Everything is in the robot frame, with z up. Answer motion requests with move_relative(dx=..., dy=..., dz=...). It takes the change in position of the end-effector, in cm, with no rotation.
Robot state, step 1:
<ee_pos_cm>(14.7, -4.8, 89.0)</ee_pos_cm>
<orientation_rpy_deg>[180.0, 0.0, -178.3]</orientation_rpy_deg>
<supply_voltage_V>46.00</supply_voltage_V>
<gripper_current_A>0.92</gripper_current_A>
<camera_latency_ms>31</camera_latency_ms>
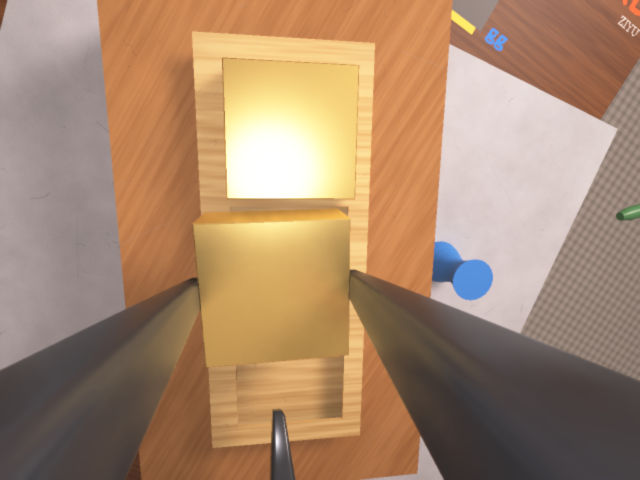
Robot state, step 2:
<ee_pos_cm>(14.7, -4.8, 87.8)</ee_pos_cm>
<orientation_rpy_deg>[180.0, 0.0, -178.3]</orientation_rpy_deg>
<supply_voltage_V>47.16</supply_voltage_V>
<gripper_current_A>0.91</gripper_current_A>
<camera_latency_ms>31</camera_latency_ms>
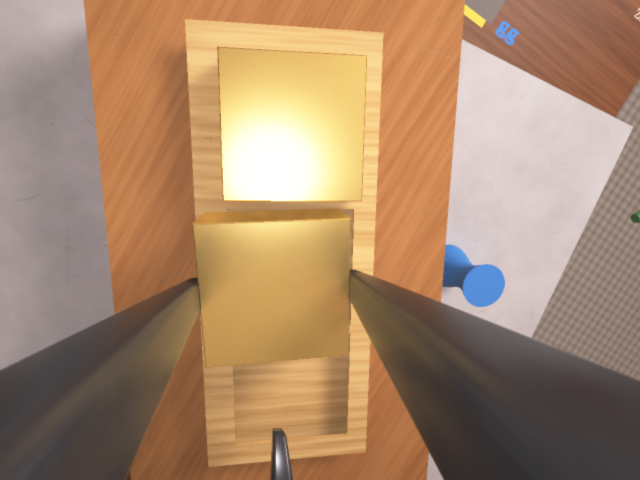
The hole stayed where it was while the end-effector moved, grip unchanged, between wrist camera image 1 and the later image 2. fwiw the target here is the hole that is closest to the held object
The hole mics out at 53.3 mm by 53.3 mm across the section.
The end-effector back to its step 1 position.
move_relative(dx=0.0, dy=0.0, dz=1.2)
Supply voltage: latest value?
47.16 V
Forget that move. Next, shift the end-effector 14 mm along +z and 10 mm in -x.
move_relative(dx=-1.0, dy=0.0, dz=1.4)
